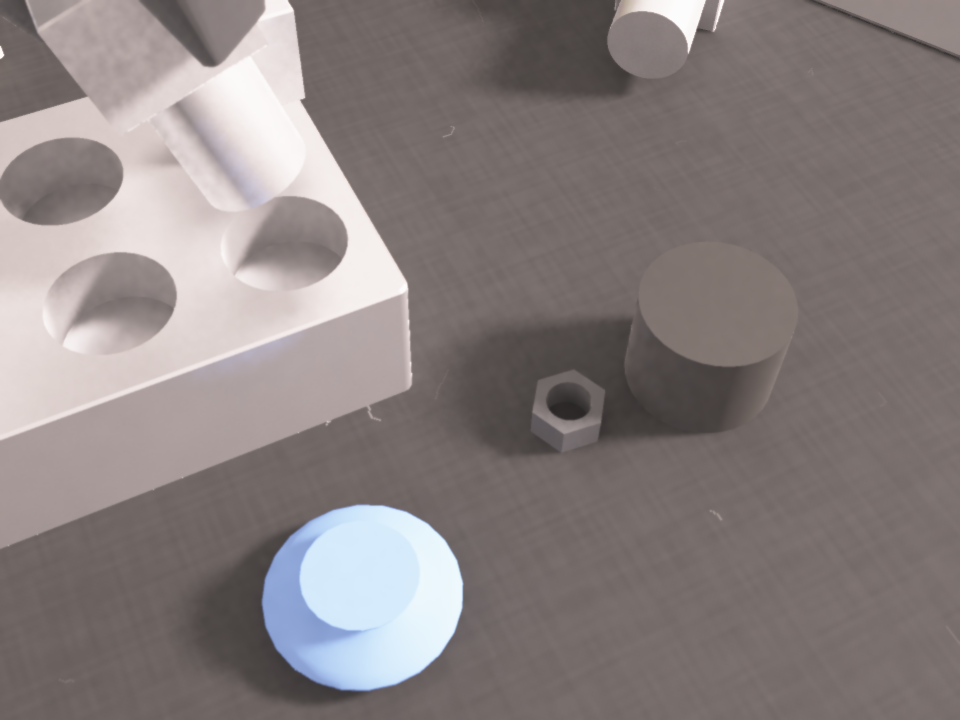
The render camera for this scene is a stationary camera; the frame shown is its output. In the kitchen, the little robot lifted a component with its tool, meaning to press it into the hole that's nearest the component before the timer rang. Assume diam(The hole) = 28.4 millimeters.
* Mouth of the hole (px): [284, 242]
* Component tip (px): [255, 169]
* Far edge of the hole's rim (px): [276, 196]
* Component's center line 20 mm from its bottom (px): [206, 99]
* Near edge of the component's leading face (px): [258, 205]
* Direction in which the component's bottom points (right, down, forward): [0.34, 0.58, 0.74]
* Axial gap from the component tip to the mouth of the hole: 0.021 m
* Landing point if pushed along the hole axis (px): [267, 236]
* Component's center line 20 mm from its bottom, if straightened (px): [241, 97]
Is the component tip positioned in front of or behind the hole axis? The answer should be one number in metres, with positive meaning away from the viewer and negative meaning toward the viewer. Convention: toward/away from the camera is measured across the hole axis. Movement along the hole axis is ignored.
+0.003
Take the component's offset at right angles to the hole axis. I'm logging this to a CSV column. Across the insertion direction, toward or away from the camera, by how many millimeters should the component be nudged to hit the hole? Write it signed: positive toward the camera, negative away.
3
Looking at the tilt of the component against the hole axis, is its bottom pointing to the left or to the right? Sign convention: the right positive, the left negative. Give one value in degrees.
+20.0
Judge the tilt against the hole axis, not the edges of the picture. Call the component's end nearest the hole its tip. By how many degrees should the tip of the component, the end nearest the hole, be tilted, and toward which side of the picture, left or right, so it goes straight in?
20.0° to the left
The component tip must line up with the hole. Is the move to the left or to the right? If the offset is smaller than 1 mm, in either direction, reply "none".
Right
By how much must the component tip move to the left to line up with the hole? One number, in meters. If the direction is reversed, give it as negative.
-0.004
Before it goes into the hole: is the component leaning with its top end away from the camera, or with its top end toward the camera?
away
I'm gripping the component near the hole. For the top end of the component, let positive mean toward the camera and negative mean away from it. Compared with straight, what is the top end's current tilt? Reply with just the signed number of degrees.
-7.1
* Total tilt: 21.2°
